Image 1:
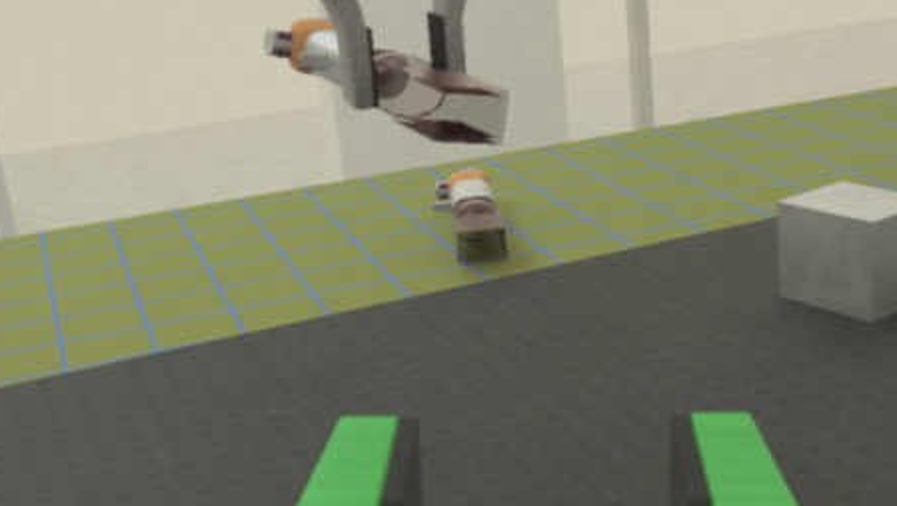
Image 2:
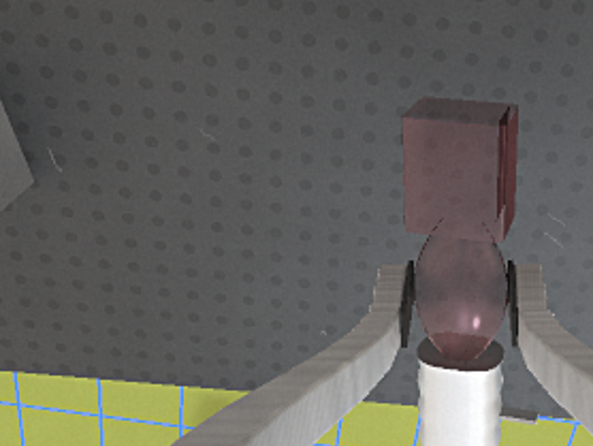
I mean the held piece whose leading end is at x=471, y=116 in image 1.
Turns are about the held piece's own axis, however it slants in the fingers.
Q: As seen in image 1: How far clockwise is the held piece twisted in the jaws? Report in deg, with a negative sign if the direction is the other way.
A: 13.0
